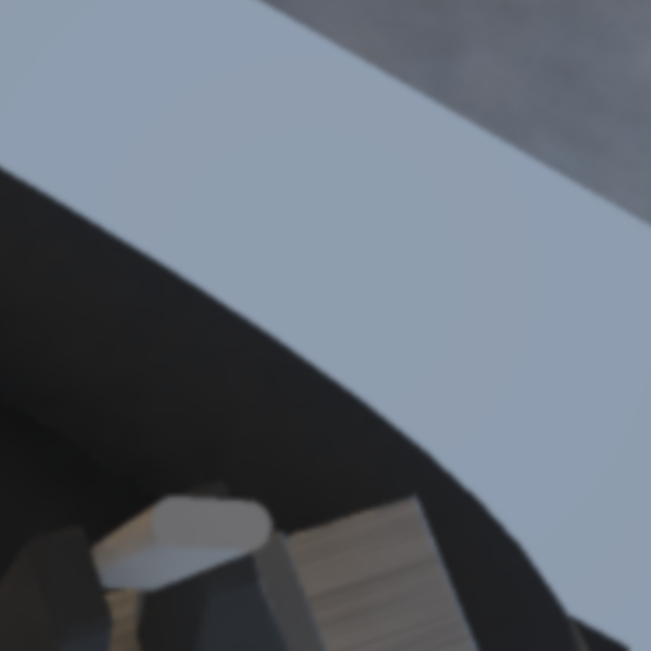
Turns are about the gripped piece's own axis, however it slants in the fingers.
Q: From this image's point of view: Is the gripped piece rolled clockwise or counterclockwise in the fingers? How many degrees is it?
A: 20.8° clockwise
